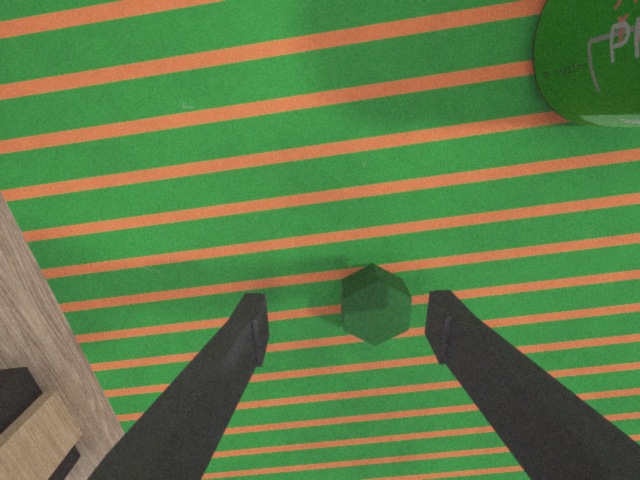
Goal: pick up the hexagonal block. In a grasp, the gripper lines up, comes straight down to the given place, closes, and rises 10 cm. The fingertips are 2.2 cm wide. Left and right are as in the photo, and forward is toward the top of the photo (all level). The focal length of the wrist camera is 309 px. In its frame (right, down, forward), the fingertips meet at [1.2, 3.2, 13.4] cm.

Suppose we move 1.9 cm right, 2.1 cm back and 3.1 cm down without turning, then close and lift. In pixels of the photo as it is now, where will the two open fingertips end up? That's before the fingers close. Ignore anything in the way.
[312, 313] and [437, 311]

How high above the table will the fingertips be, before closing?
1.3 cm

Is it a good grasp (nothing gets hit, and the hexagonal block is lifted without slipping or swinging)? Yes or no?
Yes

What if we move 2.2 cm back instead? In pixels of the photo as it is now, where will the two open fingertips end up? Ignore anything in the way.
[270, 354] and [420, 352]

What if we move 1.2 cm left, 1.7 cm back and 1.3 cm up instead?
[237, 366] and [403, 364]

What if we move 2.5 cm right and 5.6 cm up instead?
[327, 436] and [587, 433]

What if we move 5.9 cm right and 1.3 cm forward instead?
[405, 288] and [570, 286]

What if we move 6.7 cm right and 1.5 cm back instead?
[417, 343] and [570, 340]

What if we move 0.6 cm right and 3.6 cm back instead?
[285, 378] and [430, 376]
